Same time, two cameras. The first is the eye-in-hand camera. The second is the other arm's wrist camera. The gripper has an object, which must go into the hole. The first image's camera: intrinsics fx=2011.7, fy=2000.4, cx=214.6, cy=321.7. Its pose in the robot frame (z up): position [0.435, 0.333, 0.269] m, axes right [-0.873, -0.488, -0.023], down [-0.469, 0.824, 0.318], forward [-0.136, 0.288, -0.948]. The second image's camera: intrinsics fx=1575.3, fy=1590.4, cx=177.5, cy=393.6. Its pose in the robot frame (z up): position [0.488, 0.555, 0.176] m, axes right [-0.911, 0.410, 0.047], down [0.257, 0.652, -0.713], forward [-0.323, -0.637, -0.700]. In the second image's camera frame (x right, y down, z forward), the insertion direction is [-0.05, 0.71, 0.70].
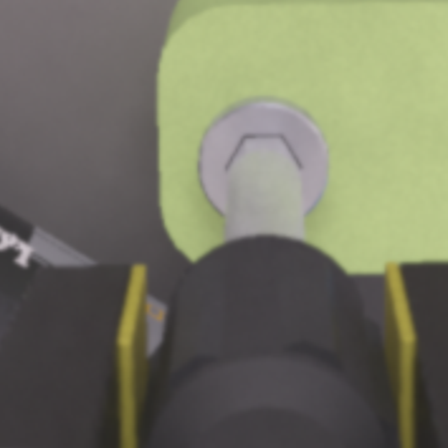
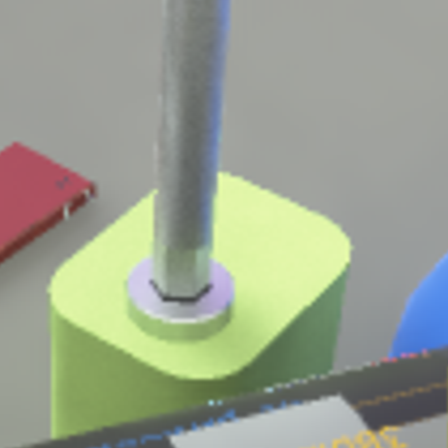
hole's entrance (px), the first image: (263, 167)
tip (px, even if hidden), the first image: (263, 166)
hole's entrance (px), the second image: (181, 284)
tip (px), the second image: (180, 282)
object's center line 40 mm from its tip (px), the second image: (193, 58)
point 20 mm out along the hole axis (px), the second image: (187, 179)
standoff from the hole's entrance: 0.2 mm
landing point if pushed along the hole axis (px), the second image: (180, 283)
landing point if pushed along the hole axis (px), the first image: (263, 166)
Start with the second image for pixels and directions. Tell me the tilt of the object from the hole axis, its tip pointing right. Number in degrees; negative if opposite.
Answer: 0
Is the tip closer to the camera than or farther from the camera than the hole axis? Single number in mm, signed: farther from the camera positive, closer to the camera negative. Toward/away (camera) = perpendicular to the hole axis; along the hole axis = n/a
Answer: +0.1
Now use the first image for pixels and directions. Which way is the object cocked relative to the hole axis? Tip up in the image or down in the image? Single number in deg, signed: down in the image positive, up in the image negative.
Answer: 0
